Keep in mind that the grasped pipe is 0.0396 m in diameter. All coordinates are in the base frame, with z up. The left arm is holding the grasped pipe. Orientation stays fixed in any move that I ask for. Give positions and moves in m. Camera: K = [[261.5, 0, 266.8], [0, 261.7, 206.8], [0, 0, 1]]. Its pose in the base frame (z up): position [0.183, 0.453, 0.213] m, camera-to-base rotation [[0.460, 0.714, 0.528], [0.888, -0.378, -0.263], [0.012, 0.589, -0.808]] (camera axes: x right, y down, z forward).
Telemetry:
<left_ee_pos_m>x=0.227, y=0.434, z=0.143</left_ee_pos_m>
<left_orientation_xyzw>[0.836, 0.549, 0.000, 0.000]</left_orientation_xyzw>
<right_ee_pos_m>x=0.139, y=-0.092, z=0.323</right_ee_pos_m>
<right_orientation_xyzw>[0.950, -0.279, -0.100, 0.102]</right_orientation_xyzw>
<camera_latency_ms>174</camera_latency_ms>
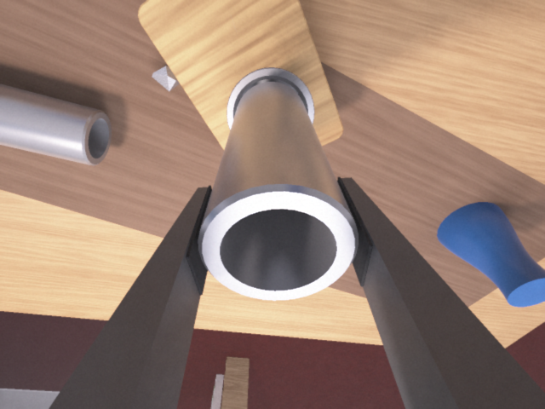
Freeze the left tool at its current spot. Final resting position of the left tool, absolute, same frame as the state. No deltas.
x=0.227, y=0.434, z=0.143
